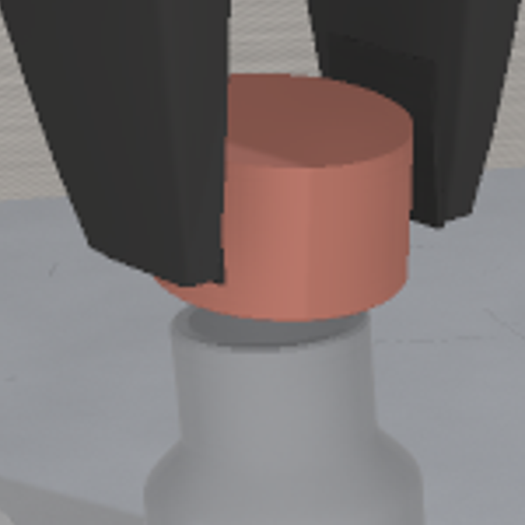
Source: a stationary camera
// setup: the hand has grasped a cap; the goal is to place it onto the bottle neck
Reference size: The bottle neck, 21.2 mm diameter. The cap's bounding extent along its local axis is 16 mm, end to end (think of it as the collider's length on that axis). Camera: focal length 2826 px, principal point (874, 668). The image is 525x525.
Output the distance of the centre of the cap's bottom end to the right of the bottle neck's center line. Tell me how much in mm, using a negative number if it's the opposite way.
1.4
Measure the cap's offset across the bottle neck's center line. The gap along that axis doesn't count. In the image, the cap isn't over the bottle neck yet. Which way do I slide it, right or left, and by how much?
Left, 1.4 mm
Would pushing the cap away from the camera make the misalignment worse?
No
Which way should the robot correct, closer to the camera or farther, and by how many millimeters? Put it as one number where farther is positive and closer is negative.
+9.1 mm
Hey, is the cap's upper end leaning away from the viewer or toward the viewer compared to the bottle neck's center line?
toward
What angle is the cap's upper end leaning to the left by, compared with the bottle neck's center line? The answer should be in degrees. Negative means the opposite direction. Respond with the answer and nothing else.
-4.9
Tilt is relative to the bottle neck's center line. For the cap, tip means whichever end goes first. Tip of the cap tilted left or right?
Left
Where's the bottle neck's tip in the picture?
(270, 317)
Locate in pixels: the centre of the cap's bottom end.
(279, 269)
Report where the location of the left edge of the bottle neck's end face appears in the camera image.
(173, 322)
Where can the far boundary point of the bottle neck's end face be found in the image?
(267, 287)
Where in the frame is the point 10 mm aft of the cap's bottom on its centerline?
(280, 178)
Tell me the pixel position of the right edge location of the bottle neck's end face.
(365, 311)
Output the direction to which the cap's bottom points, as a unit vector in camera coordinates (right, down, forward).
[-0.12, 0.85, 0.51]
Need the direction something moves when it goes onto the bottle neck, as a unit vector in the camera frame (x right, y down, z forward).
[-0.01, 0.90, 0.43]
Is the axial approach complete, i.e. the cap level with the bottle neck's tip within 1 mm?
no
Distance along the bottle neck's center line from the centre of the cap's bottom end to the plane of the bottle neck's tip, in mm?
8.1 mm
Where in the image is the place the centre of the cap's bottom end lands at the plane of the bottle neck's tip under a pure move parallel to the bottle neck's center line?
(285, 343)
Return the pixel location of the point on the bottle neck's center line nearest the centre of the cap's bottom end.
(264, 244)
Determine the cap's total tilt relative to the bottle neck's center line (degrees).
7.9
